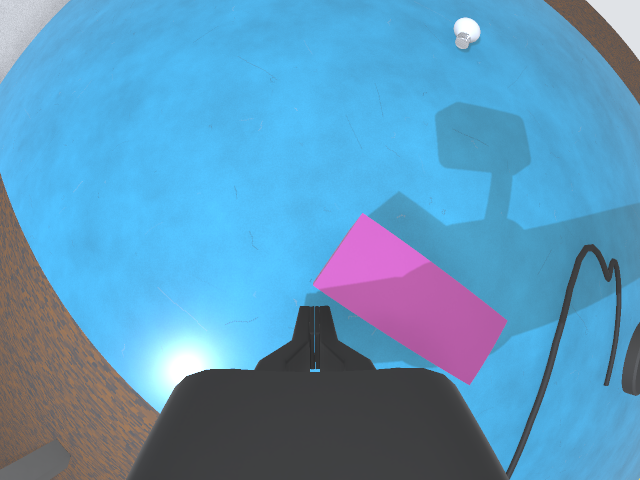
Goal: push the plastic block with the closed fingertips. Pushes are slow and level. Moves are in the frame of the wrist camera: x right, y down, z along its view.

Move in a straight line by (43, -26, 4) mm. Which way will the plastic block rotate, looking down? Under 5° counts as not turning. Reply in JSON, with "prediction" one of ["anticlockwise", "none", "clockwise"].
{"prediction": "clockwise"}
